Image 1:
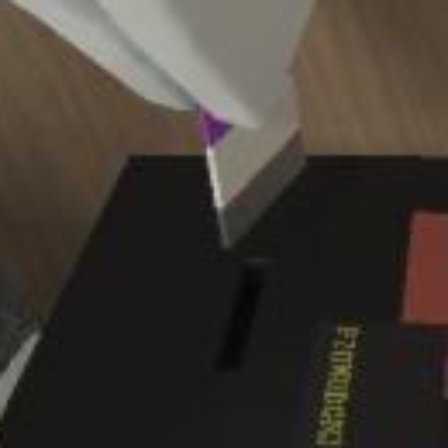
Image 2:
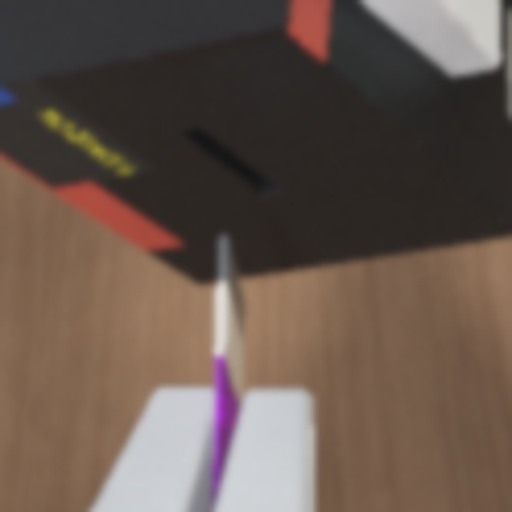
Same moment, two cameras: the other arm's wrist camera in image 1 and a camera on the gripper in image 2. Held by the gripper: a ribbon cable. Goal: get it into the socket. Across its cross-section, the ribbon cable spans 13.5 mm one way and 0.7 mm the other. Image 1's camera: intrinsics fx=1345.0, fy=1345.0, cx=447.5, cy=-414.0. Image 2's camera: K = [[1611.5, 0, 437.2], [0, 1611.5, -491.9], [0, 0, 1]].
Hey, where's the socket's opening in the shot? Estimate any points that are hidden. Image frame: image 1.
(243, 311)

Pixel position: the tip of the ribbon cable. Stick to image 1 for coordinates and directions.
(267, 204)

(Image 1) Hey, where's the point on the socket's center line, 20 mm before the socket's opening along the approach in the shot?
(235, 108)

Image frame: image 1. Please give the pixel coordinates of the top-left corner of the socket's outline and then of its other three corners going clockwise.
(247, 260), (267, 260), (238, 368), (215, 368)

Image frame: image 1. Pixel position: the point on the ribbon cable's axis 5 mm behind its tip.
(259, 156)

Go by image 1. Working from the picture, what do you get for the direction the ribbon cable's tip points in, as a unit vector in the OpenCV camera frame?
[0.13, 0.98, 0.15]

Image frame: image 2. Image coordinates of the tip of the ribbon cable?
(232, 269)

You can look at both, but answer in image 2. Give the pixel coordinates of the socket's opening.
(231, 163)

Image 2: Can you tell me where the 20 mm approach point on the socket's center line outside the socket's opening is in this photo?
(203, 400)

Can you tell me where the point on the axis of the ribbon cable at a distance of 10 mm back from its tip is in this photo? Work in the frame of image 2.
(229, 385)

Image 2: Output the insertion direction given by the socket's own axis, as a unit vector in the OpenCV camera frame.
[0.02, -0.71, 0.70]

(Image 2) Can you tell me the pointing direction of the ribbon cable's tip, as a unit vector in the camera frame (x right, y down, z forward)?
[-0.07, -0.66, 0.75]

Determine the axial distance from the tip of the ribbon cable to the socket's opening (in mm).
8 mm

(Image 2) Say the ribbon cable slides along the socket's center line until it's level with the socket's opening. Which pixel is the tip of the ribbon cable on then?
(241, 185)

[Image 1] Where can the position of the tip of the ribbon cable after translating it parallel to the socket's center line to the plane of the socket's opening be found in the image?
(269, 278)

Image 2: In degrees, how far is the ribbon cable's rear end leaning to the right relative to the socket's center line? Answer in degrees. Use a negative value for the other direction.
+5

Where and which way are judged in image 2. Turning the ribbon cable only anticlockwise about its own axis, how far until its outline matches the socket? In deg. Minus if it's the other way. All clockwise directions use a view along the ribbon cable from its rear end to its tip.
+23

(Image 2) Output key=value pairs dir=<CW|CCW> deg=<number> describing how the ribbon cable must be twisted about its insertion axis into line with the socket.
dir=CCW deg=23

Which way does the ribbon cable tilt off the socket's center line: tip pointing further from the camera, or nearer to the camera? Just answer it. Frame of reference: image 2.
Further

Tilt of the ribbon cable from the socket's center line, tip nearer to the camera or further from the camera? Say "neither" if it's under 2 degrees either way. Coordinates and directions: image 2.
Further

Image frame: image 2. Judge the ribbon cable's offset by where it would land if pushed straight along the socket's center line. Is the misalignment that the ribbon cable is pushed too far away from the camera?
Yes

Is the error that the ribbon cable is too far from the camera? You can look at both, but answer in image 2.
Yes

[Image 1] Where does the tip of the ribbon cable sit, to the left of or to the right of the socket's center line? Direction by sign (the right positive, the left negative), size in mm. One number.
+3

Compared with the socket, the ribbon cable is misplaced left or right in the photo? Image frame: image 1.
Right
